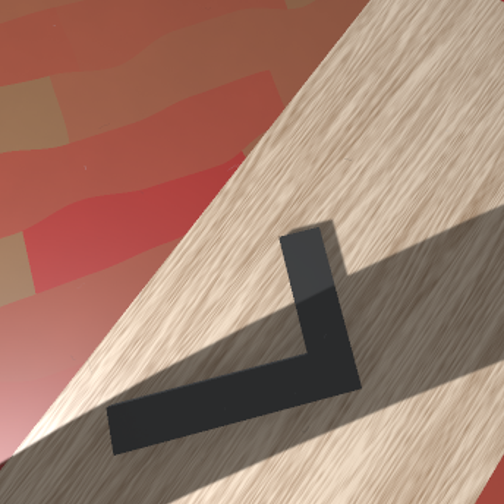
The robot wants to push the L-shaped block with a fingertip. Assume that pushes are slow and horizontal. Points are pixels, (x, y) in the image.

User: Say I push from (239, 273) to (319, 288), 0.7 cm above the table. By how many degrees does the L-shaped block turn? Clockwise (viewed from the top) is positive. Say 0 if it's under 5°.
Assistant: 17
